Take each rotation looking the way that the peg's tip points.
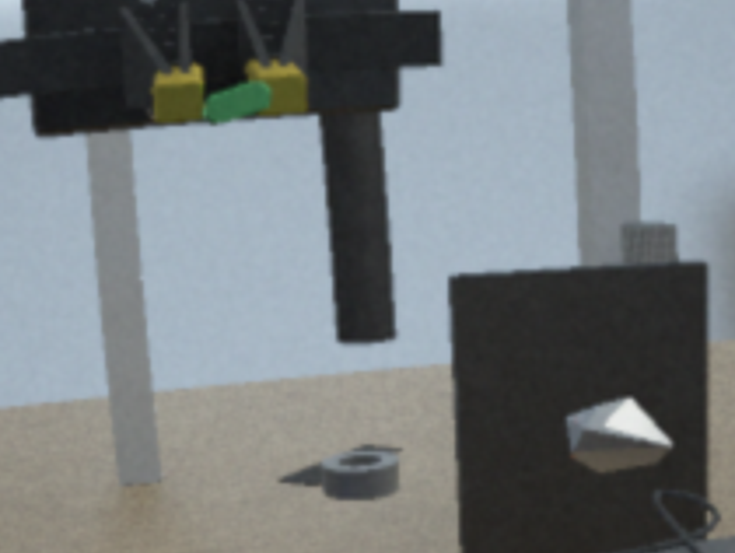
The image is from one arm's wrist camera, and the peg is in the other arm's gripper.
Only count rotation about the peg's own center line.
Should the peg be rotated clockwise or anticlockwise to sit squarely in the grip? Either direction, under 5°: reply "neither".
anticlockwise
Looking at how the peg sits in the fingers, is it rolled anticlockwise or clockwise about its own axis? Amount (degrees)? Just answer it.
clockwise, 15.0°
